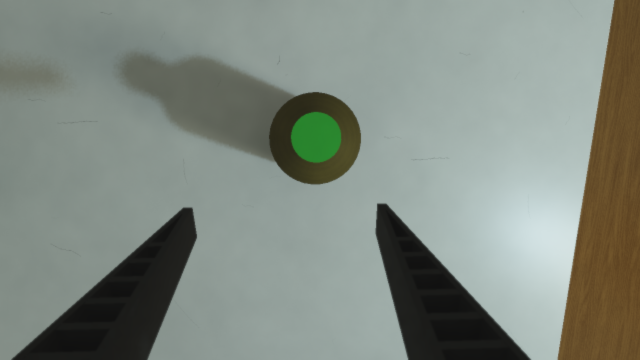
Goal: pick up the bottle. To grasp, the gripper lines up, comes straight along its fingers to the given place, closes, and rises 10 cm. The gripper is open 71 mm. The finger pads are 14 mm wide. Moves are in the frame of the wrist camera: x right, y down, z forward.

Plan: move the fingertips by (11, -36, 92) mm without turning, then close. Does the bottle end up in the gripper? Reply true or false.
true

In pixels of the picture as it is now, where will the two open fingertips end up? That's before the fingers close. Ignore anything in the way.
(258, 148) and (372, 146)

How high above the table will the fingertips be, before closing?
125 mm
